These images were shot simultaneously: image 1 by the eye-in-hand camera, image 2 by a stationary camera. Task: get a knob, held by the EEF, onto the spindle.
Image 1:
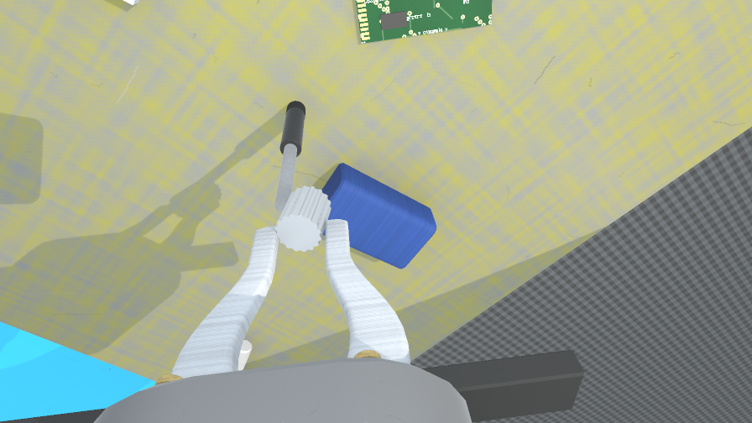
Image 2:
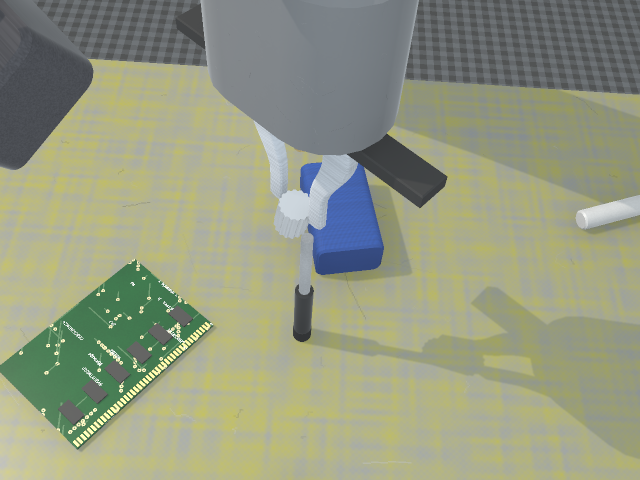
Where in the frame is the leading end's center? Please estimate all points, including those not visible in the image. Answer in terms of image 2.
(290, 223)

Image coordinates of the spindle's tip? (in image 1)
(282, 205)

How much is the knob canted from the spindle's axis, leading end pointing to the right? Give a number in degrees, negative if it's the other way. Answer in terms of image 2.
-7.7

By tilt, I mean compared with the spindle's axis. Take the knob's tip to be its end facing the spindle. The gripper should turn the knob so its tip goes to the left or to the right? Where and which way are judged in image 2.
So the tip goes to the right.

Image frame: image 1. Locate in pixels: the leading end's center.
(310, 203)

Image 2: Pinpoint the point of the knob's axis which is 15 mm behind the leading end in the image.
(295, 206)

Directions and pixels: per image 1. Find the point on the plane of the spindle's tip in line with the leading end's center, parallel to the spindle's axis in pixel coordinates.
(310, 201)

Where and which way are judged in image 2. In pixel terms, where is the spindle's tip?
(307, 237)

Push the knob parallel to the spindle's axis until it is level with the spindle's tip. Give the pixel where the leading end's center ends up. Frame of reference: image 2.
(290, 225)

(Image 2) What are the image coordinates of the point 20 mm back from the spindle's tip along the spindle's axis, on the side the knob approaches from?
(308, 209)

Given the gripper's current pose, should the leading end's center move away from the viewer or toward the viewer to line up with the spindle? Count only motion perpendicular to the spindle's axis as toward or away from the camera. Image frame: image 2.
toward

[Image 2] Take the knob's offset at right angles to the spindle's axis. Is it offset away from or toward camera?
Away

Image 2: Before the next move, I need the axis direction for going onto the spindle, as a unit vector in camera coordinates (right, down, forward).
[-0.06, 0.57, 0.82]

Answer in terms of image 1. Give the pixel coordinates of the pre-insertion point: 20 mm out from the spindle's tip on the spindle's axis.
(277, 242)

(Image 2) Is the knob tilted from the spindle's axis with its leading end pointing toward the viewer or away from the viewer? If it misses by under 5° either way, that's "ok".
away

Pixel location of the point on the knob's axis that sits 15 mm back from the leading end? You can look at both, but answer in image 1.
(299, 230)

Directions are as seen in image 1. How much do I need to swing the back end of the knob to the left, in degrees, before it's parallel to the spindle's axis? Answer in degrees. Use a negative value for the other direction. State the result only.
-11.1

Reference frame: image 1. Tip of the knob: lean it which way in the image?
Left
